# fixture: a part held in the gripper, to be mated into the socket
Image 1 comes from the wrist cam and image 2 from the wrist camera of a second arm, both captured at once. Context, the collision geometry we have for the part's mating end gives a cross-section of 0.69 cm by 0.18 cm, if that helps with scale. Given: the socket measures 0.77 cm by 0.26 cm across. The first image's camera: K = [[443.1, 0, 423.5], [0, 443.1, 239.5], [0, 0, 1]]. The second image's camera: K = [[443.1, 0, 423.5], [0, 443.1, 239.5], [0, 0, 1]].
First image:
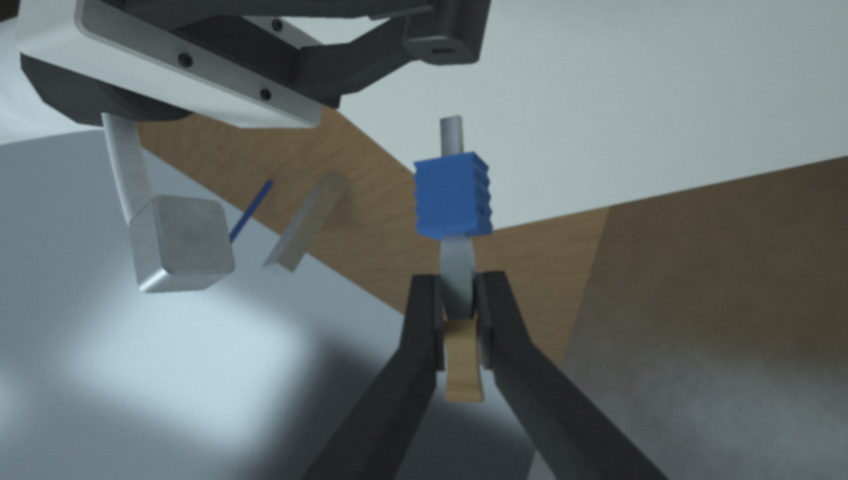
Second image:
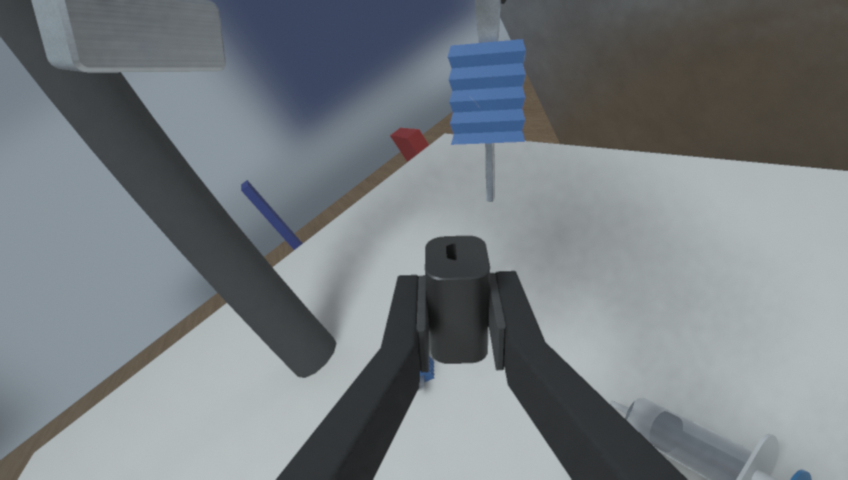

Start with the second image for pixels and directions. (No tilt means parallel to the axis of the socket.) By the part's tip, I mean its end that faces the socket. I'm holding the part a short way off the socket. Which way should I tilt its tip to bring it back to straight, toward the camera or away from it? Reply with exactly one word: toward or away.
away
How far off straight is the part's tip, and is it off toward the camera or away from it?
17°, toward the camera
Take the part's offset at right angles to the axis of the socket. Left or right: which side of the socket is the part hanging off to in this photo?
right
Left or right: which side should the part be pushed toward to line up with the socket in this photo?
left
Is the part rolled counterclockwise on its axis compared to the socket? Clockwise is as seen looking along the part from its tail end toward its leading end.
No
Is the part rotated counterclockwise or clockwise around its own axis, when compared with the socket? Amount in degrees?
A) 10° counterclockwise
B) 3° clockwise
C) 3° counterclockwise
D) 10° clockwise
D
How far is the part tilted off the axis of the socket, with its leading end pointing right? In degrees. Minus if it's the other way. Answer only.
1
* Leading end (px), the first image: (449, 117)
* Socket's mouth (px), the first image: (443, 50)
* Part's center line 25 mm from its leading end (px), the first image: (454, 204)
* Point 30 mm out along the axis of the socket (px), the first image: (420, 163)
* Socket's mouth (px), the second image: (451, 251)
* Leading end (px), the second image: (490, 199)
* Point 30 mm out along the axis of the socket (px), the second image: (447, 138)
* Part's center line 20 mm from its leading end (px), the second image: (489, 111)
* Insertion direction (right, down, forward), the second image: [0.06, 0.84, 0.54]
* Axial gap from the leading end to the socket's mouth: 15 mm
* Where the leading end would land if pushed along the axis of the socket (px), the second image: (489, 250)
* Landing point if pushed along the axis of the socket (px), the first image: (460, 66)
